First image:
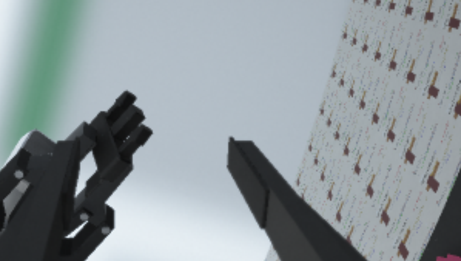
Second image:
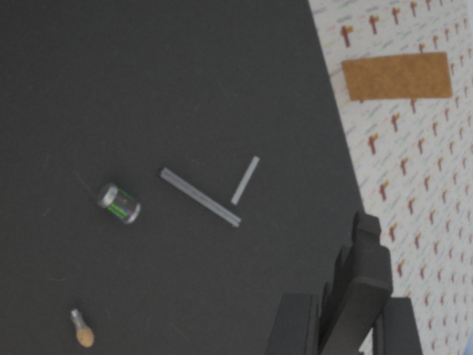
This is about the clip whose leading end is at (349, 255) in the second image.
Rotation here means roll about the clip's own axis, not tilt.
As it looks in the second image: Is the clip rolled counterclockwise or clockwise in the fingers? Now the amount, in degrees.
clockwise, 18°

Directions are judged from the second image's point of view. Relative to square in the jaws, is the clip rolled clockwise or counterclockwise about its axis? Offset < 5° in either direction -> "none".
clockwise

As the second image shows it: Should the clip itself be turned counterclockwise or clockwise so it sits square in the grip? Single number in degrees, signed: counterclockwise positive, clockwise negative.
+18
